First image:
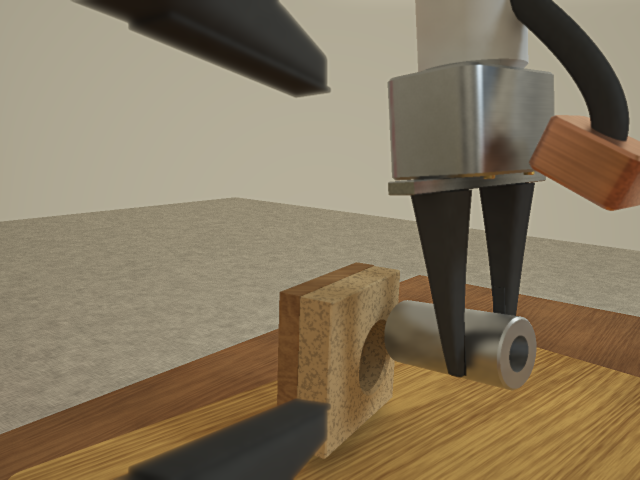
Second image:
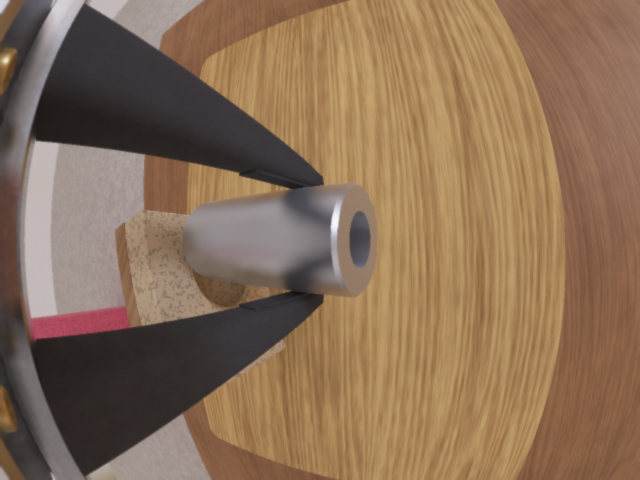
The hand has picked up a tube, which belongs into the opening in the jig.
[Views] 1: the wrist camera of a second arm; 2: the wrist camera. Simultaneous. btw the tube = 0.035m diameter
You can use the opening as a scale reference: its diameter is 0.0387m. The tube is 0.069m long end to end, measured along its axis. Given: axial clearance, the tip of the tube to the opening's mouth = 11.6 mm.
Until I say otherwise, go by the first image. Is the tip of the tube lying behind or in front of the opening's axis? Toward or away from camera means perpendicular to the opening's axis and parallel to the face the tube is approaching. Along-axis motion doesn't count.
Behind

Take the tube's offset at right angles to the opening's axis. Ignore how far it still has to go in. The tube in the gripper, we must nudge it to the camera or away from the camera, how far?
To the camera, 6 mm.

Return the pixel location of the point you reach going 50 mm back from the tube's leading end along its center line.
(483, 346)

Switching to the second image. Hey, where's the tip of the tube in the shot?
(214, 239)

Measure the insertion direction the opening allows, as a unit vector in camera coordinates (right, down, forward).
[-0.88, 0.30, 0.37]

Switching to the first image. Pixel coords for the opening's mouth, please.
(376, 357)

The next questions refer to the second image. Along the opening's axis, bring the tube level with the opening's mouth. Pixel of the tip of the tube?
(198, 247)

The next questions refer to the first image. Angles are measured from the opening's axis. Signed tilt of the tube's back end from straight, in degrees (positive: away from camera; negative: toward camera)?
-19°

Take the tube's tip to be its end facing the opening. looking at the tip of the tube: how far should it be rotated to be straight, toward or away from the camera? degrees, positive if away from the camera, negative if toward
-19°

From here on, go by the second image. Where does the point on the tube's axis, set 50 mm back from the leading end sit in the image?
(307, 239)

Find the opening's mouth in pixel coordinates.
(224, 269)

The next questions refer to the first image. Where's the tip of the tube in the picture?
(405, 331)

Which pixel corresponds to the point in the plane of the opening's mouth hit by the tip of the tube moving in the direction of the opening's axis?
(386, 327)
